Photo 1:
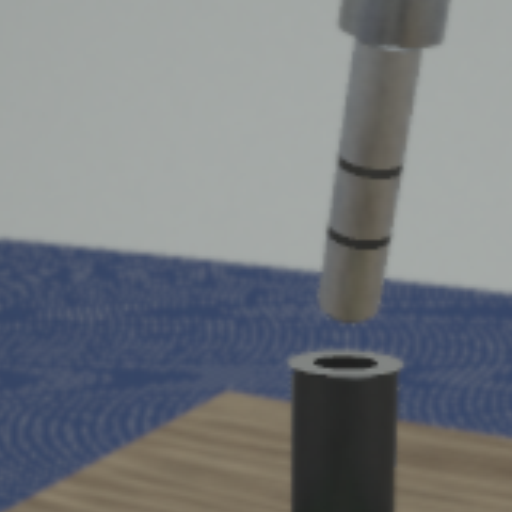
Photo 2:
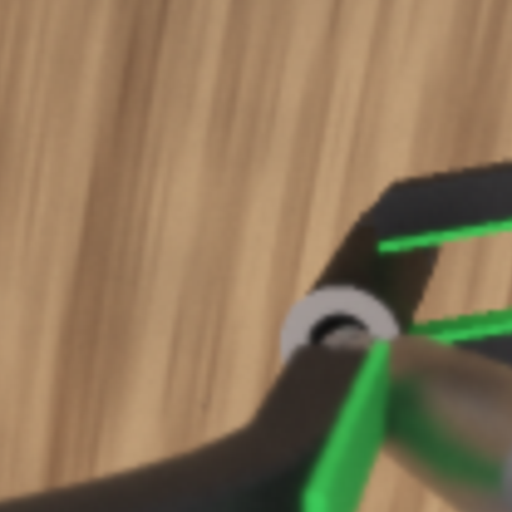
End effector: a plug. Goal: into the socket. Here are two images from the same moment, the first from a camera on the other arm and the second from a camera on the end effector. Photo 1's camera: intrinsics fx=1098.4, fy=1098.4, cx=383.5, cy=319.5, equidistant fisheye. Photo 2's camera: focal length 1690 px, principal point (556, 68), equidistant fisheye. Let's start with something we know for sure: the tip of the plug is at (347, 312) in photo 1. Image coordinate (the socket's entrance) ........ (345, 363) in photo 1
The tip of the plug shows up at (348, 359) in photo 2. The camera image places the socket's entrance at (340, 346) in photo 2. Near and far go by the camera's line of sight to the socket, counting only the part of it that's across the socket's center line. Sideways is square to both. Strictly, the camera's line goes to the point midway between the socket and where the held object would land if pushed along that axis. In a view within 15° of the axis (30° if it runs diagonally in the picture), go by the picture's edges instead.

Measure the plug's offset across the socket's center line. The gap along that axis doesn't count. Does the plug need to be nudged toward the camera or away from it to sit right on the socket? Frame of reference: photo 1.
Away from it

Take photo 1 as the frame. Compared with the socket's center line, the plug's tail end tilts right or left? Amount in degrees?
right, 6 degrees

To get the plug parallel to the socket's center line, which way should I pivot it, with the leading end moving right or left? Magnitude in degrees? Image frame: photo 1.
right, 6 degrees

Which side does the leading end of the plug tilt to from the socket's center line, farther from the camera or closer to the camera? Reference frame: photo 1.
farther

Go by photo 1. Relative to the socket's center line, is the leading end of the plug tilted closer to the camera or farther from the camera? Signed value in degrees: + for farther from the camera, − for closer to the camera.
21
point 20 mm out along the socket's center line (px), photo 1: (350, 172)
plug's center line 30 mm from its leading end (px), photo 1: (390, 31)
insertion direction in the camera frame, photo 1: [-0.03, 0.98, 0.18]
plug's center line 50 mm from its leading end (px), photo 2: (473, 431)
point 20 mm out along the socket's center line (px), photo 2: (306, 411)
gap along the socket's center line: 5.8 mm
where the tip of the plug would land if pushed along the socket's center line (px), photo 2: (357, 342)
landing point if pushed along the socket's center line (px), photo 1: (345, 366)
